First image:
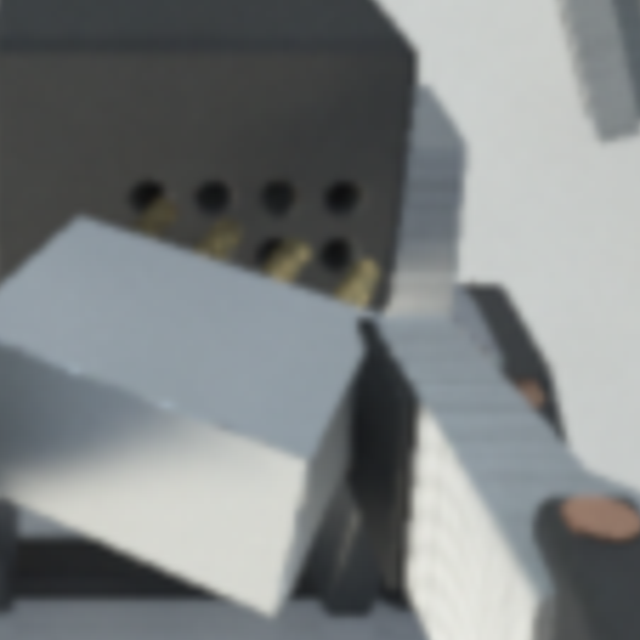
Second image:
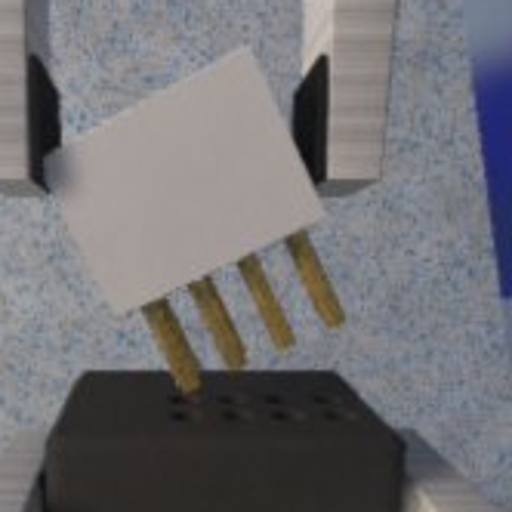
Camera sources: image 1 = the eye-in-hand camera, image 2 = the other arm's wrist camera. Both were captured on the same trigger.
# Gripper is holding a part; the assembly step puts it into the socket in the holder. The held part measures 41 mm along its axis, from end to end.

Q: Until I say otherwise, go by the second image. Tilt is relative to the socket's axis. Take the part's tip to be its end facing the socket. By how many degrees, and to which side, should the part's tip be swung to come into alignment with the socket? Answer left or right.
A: 26 degrees, left
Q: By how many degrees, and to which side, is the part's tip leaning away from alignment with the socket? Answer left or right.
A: 26 degrees, right
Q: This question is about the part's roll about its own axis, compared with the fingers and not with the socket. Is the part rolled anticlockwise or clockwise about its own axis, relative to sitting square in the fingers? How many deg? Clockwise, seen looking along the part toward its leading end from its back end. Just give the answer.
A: 6° clockwise
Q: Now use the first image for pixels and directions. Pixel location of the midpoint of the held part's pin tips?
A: (256, 269)
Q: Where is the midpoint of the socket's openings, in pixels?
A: (245, 227)
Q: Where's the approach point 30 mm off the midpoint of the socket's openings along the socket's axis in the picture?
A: (286, 368)
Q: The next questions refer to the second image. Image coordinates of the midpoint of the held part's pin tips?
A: (261, 349)
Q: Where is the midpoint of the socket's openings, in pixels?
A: (259, 407)
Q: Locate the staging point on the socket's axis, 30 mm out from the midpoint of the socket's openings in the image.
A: (264, 219)
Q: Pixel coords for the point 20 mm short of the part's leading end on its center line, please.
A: (206, 235)
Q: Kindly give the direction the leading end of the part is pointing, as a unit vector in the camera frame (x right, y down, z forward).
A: [0.45, 0.88, 0.15]
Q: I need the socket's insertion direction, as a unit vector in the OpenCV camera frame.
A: [0.00, 0.98, 0.20]
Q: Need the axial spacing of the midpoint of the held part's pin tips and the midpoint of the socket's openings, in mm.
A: 9.7
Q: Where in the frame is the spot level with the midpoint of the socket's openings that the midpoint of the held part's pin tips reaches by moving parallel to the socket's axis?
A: (259, 408)
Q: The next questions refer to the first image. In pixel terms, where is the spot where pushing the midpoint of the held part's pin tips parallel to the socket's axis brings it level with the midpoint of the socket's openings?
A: (245, 230)
